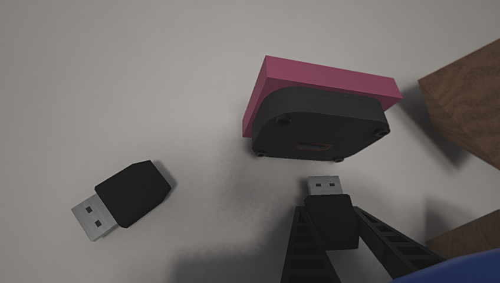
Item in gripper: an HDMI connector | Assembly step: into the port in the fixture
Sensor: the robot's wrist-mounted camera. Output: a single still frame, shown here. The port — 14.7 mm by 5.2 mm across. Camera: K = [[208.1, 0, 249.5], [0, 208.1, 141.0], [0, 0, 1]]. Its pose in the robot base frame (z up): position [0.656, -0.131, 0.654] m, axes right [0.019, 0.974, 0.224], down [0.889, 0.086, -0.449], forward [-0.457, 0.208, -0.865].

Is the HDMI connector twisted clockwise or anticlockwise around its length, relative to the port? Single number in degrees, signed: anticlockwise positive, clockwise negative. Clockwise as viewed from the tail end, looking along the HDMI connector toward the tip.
13

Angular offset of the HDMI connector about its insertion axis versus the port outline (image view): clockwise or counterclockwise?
counterclockwise

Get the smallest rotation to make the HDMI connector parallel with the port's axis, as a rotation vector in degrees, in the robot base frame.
[0, 4, 0]

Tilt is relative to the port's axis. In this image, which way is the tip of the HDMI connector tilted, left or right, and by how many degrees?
Left, 2 degrees

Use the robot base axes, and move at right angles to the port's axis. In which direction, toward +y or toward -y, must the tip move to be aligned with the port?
-y

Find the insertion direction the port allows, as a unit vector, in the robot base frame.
[-1.00, 0.00, 0.00]

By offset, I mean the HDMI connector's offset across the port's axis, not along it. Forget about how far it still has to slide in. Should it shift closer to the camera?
Yes

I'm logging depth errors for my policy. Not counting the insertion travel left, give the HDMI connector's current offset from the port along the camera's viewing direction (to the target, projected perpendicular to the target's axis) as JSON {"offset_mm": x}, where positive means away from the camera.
{"offset_mm": 10}

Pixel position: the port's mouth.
[312, 146]

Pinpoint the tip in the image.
[321, 177]

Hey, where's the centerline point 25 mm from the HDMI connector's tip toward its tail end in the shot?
[334, 236]

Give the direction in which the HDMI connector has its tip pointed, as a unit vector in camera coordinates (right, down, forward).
[-0.03, -0.86, 0.52]

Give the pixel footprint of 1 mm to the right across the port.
2.3

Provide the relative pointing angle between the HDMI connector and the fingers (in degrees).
46°

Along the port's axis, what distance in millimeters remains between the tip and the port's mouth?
12 mm

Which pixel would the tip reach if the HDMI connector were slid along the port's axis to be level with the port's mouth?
[317, 154]

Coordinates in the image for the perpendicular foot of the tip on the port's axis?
[316, 171]
